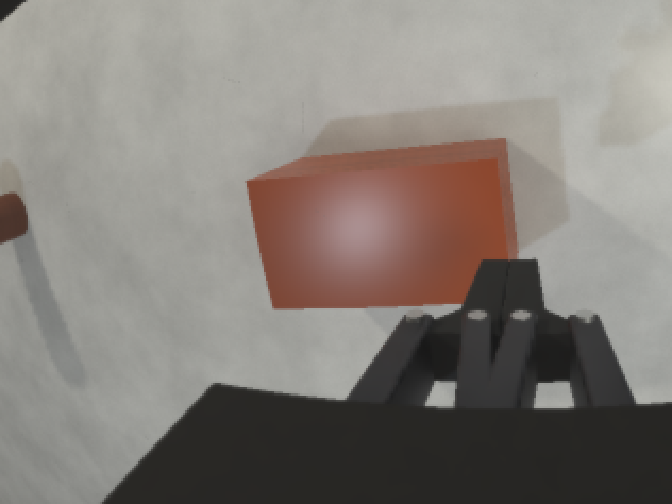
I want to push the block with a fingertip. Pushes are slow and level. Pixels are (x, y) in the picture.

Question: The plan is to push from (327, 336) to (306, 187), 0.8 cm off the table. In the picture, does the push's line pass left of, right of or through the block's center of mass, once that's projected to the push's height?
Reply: Left of it

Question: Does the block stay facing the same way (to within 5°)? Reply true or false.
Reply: false
